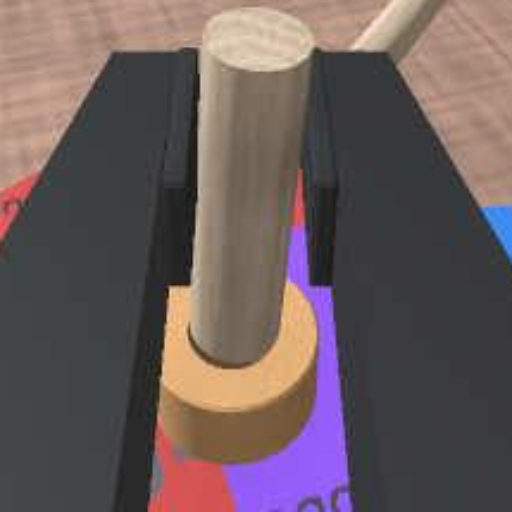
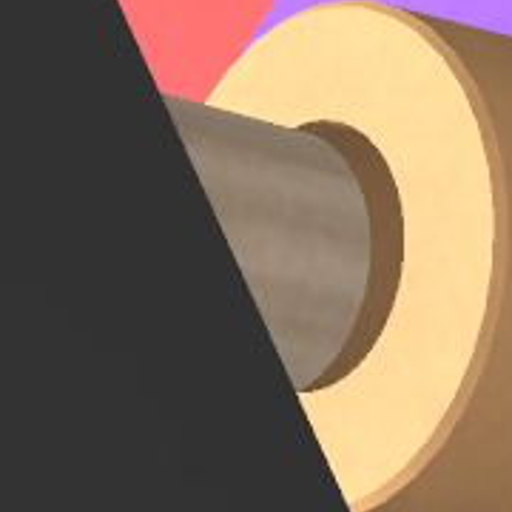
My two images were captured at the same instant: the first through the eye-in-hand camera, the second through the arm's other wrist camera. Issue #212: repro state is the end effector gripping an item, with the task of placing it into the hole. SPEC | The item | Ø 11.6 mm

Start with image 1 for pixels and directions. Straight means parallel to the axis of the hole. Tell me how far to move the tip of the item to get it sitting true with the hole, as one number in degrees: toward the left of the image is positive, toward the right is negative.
-4°

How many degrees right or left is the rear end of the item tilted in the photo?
4° right.

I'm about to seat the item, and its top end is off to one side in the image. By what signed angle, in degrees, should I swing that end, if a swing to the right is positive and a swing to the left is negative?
-4°

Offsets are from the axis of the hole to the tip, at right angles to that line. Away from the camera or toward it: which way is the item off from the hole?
toward

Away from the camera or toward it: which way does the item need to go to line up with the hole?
away

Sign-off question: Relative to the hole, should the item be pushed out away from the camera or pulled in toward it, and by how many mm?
Out away from the camera, 1 mm
